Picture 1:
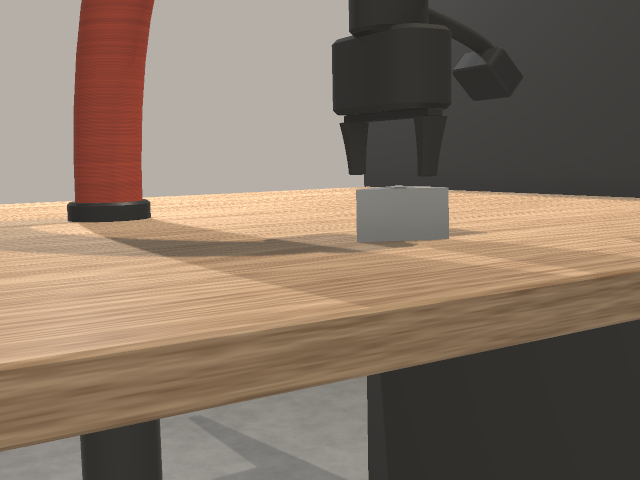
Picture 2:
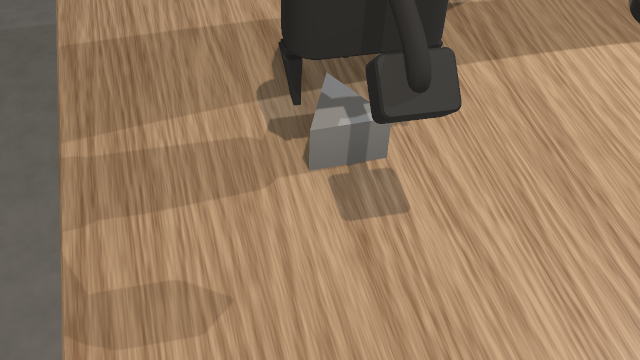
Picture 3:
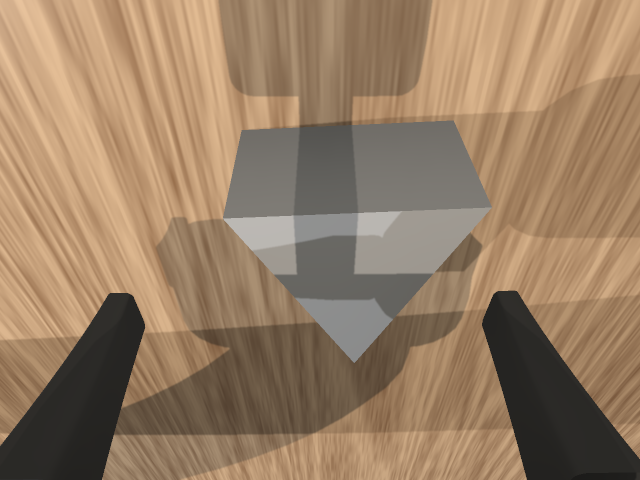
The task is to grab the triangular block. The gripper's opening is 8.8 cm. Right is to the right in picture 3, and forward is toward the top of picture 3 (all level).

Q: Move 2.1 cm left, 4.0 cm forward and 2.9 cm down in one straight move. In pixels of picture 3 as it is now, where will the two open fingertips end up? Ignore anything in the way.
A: (34, 106) and (407, 106)

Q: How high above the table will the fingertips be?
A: 2.0 cm

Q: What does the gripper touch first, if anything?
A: The triangular block

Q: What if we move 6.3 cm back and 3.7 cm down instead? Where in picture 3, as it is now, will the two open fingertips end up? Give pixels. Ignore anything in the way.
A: (206, 331) and (423, 329)
